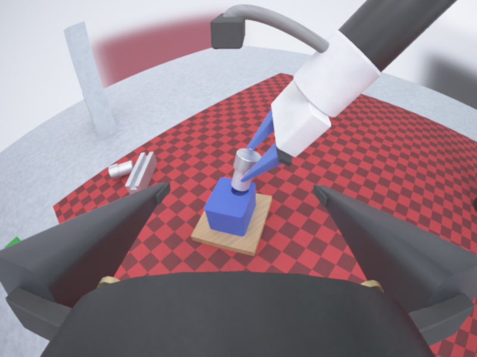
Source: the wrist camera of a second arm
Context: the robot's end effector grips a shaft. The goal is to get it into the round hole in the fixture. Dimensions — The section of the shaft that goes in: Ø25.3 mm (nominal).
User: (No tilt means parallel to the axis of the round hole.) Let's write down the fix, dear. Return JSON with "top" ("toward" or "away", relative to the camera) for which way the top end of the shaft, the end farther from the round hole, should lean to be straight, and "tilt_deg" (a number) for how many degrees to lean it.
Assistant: {"top": "toward", "tilt_deg": 7}
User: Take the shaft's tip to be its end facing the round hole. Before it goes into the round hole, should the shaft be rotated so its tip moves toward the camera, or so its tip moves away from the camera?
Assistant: It should be rotated so its tip moves away from the camera.
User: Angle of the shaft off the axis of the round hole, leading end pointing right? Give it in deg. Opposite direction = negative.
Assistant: -18
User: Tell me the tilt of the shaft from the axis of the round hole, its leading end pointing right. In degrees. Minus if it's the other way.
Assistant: -18
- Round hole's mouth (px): (240, 189)
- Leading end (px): (239, 186)
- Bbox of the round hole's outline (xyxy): [231, 183, 248, 195]
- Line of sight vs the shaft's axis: 55°
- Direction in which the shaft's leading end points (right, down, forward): [-0.24, 0.81, 0.53]
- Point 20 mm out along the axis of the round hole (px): (238, 179)
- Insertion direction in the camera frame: [0.07, 0.74, 0.67]
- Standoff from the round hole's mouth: 5.9 mm
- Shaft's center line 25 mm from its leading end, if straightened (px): (238, 173)
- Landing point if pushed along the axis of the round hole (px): (240, 189)
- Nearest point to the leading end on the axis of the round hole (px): (239, 186)
